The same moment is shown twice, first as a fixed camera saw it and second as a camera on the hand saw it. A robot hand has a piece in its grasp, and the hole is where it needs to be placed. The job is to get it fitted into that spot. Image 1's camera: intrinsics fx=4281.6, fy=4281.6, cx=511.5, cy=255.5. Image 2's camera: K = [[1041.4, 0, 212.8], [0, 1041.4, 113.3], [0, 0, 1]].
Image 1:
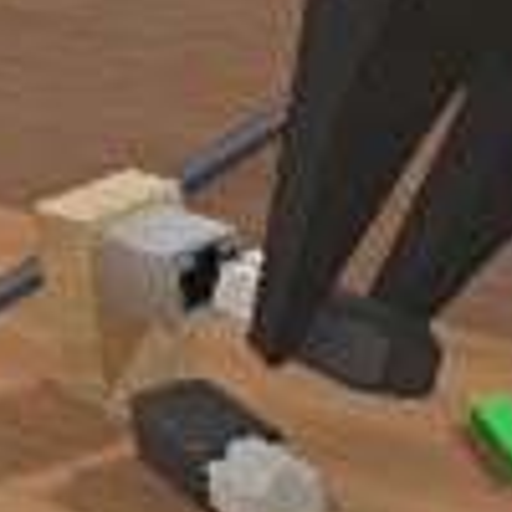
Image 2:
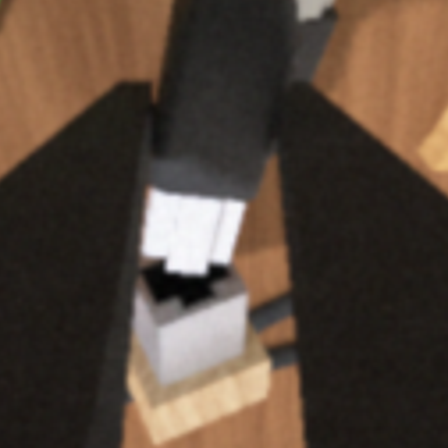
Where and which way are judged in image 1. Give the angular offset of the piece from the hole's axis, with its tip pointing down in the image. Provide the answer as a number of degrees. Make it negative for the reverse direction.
-5
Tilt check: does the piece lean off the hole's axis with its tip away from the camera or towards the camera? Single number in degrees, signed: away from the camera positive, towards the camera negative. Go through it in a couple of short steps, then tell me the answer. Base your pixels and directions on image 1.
Tip at (248, 287)
30 mm back along its center line: (351, 339)
If it were straight, that would be at (379, 328)
The difference has a component of 21.1 px towards the camera
At about 4.74 px/mm, that's 21.1 / 4.74 = 4.5 mm
Its tail end leans asin(4.5 / 30) = 9° that way, so its tip points away from the camera
Final answer: +9
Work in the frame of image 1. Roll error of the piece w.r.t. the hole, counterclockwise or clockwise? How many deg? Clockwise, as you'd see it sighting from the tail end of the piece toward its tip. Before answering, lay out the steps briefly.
Across its tip, its midline runs from (240, 314) to (255, 260)
Matched to the hole, that would run from (251, 314) to (245, 261)
So it's rolled about 25° clockwise
Final answer: 25° clockwise
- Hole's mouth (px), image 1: (209, 281)
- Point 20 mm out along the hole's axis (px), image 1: (294, 307)
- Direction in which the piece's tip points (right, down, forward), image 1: [-0.56, -0.25, 0.79]
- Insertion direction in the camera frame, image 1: [-0.70, -0.20, 0.69]
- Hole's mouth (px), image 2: (184, 272)
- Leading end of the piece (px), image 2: (185, 240)
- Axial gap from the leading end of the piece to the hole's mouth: 9.4 mm
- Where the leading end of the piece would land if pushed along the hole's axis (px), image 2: (186, 277)
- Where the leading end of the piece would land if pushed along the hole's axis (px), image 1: (209, 275)
